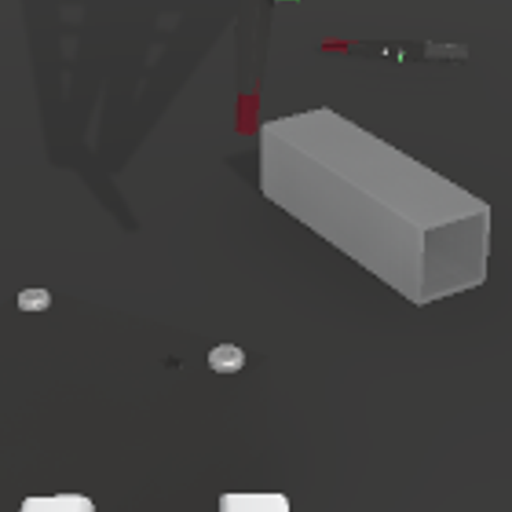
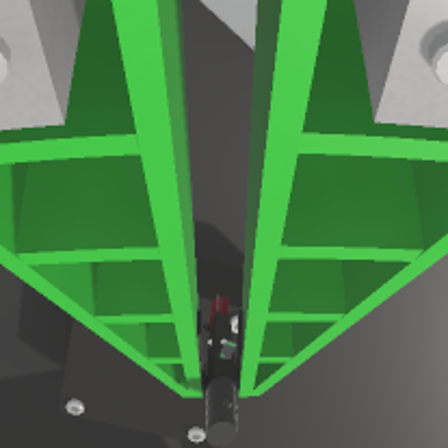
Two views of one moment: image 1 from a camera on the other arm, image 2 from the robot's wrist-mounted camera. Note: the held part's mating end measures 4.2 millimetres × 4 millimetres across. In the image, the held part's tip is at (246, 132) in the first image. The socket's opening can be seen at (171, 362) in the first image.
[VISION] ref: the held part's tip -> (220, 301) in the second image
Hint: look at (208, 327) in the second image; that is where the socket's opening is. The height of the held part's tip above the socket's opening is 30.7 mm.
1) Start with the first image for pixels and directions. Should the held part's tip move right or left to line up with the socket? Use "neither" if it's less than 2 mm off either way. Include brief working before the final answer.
Tip at (246, 132), socket at (171, 362)
Gap along the axis ≈ 30.7 mm
Pushed straight in, it lands at (249, 273)
Its miss has a component of 80.7 px right
Scale that way ≈ 5.3 px/mm
Offset = 80.7 / 5.3 = 15.2 mm
Final answer: left

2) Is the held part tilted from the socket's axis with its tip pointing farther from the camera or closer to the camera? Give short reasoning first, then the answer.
Tip at (246, 132)
20 mm back along its center line: (253, 30)
If it were straight, that would be at (243, 31)
The difference has a component of 2.3 px farther from the camera
At about 1.84 px/mm, that's 2.3 / 1.84 = 1.2 mm
Its rear end leans asin(1.2 / 20) = 3° that way, so its tip points closer to the camera
Final answer: closer

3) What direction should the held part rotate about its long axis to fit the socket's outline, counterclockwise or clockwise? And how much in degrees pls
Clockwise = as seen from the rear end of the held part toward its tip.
Can't tell exactly from this view: somewhere between 21° clockwise and 25° counterclockwise. A closer look or another angle would help.

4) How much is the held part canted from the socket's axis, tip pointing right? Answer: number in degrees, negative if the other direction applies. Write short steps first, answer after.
Tip at (246, 132)
20 mm back along its center line: (253, 30)
If it were straight, that would be at (243, 31)
The difference has a component of 10.2 px right
At about 5.52 px/mm, that's 10.2 / 5.52 = 1.8 mm
Its rear end leans asin(1.8 / 20) = 5° that way, so its tip points left
Final answer: -5

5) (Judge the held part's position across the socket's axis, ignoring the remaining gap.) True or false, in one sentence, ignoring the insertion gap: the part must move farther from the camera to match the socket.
False, it must not move farther from the camera.

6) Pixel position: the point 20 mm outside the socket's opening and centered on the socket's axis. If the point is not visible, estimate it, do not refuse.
(166, 265)

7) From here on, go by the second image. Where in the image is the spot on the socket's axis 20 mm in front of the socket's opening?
(202, 372)

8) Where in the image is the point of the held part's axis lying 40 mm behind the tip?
(221, 414)

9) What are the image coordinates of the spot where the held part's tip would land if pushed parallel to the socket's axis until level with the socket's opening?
(227, 232)
